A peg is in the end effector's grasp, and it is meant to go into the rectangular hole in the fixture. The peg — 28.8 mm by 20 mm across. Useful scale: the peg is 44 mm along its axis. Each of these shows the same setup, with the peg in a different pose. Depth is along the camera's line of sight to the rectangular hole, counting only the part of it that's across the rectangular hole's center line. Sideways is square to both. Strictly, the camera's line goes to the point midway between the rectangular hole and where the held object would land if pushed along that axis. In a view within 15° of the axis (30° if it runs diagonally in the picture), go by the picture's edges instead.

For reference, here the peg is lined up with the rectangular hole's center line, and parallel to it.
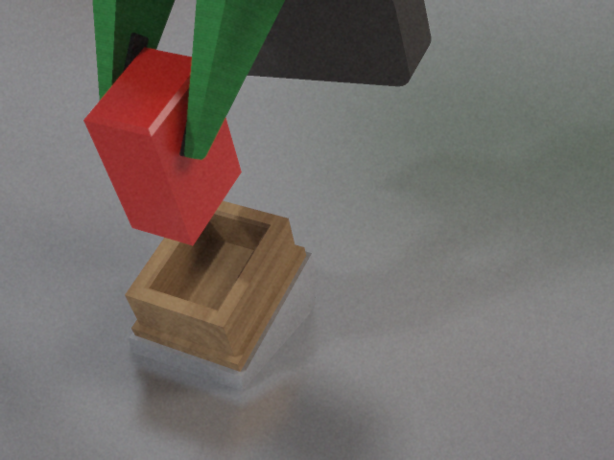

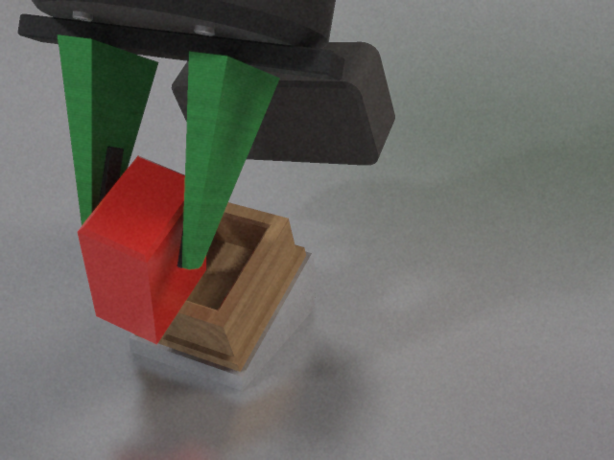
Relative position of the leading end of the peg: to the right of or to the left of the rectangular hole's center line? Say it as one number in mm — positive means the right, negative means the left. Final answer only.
-19.6
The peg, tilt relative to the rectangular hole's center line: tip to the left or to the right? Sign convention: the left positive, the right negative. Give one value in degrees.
+9.9
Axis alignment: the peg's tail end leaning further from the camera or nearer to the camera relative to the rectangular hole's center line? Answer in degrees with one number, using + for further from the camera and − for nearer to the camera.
-8.6
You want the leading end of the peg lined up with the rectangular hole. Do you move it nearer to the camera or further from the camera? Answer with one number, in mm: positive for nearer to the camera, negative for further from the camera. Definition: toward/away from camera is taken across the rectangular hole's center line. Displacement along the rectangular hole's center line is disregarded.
-8.1
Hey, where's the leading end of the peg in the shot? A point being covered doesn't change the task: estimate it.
(152, 294)
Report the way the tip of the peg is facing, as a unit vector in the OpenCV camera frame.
[-0.07, 0.59, 0.80]

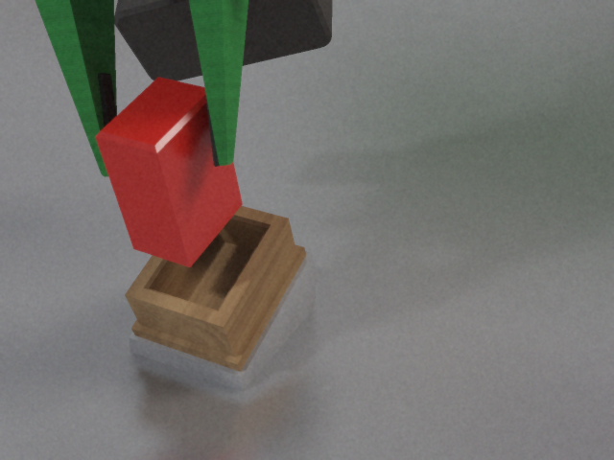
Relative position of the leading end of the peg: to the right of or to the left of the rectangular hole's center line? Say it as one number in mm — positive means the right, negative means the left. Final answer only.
-2.4
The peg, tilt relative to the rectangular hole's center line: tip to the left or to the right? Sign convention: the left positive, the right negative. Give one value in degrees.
+3.8
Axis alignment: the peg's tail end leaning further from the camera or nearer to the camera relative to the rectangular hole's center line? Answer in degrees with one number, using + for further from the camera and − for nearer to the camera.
+5.7
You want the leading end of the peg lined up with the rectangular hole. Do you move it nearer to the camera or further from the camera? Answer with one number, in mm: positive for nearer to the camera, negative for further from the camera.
+2.4
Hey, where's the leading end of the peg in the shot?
(189, 229)
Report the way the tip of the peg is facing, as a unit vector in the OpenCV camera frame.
[0.11, 0.73, 0.68]

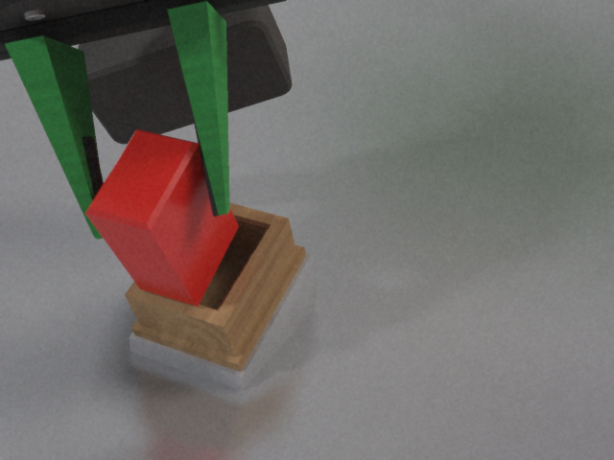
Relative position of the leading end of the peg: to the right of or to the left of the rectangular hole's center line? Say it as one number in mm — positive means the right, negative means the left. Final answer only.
-5.2
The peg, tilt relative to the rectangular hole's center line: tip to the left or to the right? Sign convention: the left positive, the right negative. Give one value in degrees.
-5.3
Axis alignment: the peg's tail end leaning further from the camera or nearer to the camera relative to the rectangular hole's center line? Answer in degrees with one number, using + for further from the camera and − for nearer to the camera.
-5.6
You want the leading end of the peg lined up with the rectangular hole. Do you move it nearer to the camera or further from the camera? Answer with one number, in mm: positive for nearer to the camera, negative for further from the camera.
-0.8
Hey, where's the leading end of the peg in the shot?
(191, 259)
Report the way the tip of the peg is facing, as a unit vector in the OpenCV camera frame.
[0.19, 0.54, 0.82]

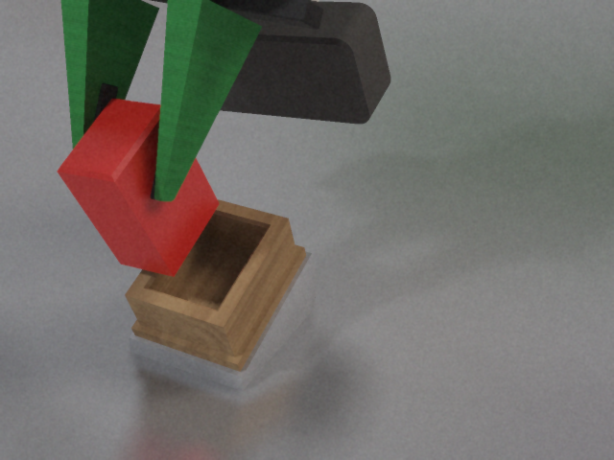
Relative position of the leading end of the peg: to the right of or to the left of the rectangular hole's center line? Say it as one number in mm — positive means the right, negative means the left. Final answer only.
-8.1
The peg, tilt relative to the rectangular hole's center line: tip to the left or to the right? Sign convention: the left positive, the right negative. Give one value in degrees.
-6.4
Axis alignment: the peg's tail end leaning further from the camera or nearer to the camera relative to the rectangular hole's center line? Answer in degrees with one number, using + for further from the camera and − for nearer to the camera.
+3.1
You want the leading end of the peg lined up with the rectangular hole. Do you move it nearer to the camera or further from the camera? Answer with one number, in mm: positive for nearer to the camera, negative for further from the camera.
+7.8
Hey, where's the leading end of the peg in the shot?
(171, 236)
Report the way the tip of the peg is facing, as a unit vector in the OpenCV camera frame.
[0.26, 0.63, 0.73]

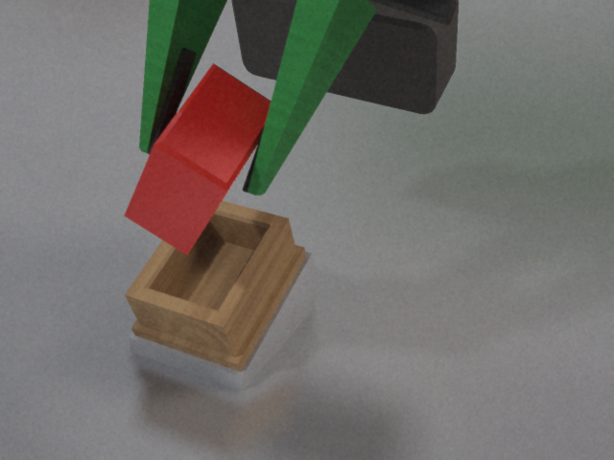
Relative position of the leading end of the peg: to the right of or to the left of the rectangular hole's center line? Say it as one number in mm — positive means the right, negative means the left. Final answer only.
-1.7
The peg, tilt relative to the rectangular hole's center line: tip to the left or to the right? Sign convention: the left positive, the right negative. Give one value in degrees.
+20.5
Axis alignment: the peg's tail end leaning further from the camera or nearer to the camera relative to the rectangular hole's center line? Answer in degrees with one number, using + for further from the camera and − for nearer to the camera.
-25.5
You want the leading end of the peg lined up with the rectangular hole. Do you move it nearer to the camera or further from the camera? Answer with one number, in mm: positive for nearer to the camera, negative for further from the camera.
-1.5
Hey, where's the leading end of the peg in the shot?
(181, 198)
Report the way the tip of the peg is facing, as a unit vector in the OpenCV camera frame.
[-0.34, 0.38, 0.86]

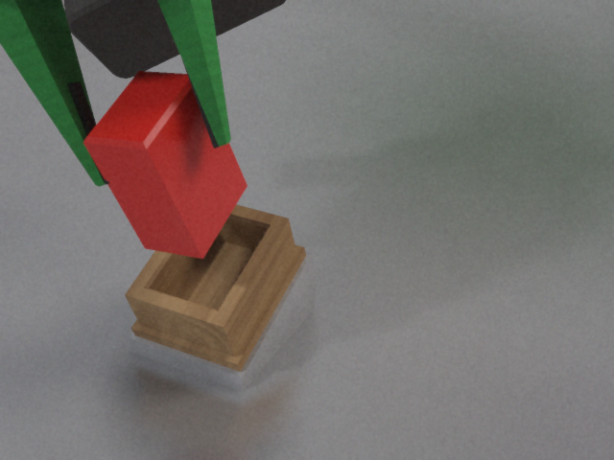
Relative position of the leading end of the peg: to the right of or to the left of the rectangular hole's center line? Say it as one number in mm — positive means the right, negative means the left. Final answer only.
+0.9
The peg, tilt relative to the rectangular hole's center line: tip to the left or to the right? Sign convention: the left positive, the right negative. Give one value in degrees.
-5.1
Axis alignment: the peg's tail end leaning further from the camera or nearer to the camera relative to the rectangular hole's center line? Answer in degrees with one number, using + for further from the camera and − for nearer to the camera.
+5.7
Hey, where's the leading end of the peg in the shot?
(198, 219)
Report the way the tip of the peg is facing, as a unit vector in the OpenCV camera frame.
[0.26, 0.67, 0.70]

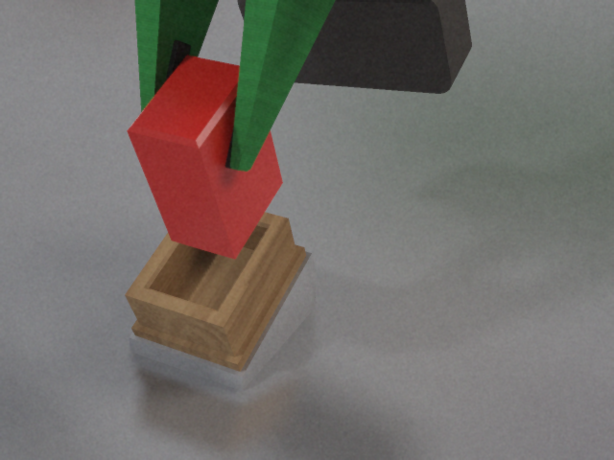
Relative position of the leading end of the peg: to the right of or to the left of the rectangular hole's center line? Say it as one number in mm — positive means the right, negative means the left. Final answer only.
+9.6
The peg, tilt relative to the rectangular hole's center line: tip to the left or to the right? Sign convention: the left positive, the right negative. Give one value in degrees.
0.0
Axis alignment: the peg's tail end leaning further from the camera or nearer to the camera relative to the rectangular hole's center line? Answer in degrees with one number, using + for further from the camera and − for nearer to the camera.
0.0
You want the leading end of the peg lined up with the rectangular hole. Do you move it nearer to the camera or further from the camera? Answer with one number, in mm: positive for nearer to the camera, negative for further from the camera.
-10.9
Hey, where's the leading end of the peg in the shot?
(228, 214)
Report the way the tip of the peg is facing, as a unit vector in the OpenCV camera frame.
[0.14, 0.64, 0.76]
